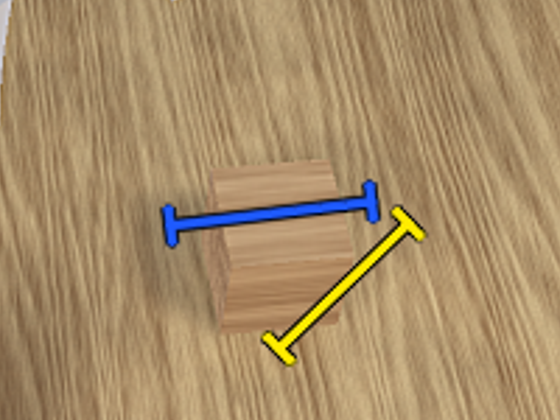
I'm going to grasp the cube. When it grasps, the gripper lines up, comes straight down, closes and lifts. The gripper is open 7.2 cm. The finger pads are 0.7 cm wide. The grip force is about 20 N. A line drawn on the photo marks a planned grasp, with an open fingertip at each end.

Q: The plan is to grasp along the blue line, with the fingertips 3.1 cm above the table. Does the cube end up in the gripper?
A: Yes.
